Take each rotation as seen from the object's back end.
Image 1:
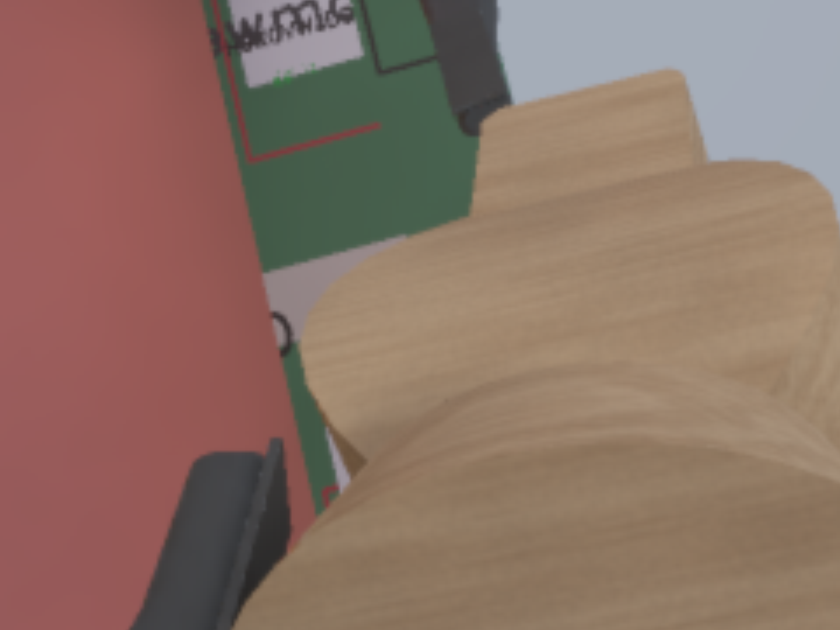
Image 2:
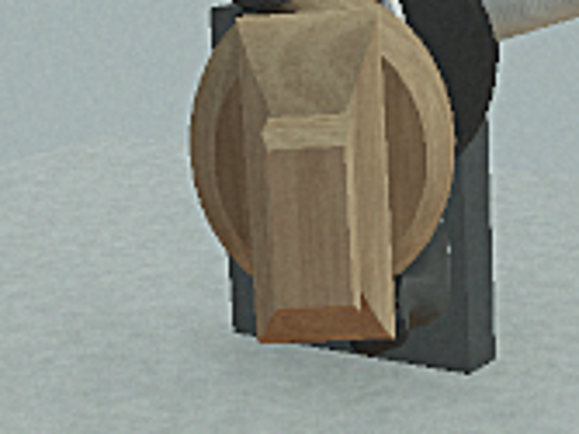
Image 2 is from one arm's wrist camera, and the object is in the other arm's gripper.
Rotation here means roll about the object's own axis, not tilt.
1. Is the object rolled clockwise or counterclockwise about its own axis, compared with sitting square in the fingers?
counterclockwise
